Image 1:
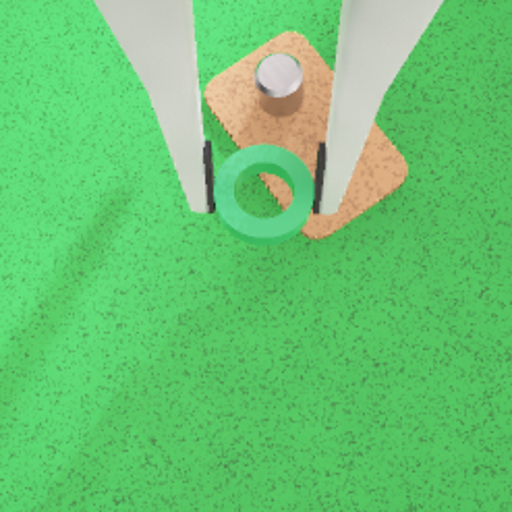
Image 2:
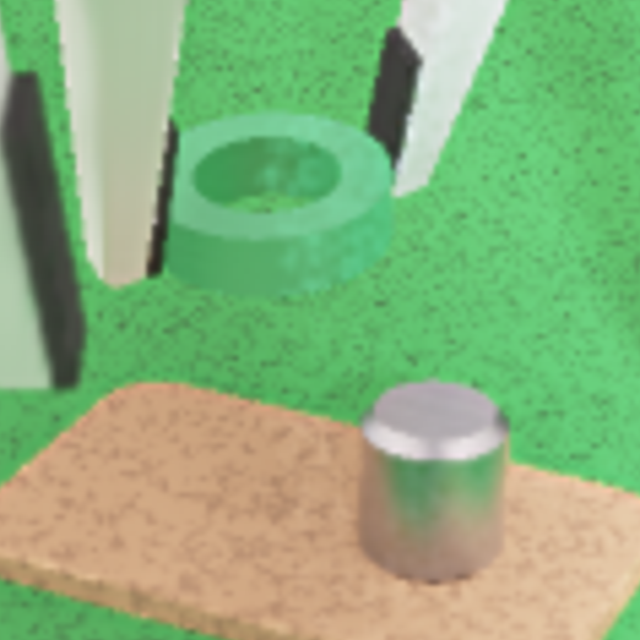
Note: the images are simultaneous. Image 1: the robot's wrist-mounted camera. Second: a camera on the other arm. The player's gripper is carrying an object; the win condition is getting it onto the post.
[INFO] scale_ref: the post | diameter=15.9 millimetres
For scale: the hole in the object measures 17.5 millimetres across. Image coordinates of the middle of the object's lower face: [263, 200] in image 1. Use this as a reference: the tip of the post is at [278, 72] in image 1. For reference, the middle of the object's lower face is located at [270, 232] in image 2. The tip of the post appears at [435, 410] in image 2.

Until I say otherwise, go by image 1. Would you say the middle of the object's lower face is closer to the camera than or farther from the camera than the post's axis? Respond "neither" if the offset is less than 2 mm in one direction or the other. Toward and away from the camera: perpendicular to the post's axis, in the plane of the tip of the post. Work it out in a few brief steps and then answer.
Image 1: lower end at [263, 200], post at [278, 72]
Image 2: lower end at [270, 232], post at [435, 410]
Let g be the gap along the axis, d the offset away from image 1's camera, and s the offset to the right in image 1
s ≈ -11.5 mm
In image 1 it looks -36.0 mm out along the axis: 0.5 g + 0.87 d + 0.05 s = -36.0
In image 2 it looks 20.1 mm out along the axis: 0.88 g - 0.35 d - 0.33 s = 20.1
Solving: g = 1.9 mm, d = -41.8 mm
Final answer: Closer

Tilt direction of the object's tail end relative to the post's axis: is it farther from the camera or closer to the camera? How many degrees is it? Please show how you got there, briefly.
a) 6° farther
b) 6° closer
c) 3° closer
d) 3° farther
Lower end at [263, 200]
10 mm back along its center line: [264, 187]
If it were straight, that would be at [260, 189]
The difference has a component of 1.8 px farther from the camera
At about 3.33 px/mm, that's 1.8 / 3.33 = 0.5 mm
Its tail end leans asin(0.5 / 10) = 3° that way, so its lower end points closer to the camera
Final answer: d

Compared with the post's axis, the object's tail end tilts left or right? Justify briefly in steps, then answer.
Lower end at [263, 200]
10 mm back along its center line: [264, 187]
If it were straight, that would be at [260, 189]
The difference has a component of 3.6 px right
At about 3.51 px/mm, that's 3.6 / 3.51 = 1.0 mm
Its tail end leans asin(1.0 / 10) = 6° that way, so its lower end points left
Final answer: Right

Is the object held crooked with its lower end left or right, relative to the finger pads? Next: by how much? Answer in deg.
0°
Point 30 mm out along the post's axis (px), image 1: [270, 15]
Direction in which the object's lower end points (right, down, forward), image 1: [0.02, 0.30, 0.95]
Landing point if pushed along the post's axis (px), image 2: [270, 246]
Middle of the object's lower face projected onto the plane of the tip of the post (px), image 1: [264, 201]

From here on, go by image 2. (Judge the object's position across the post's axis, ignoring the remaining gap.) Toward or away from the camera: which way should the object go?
Toward the camera
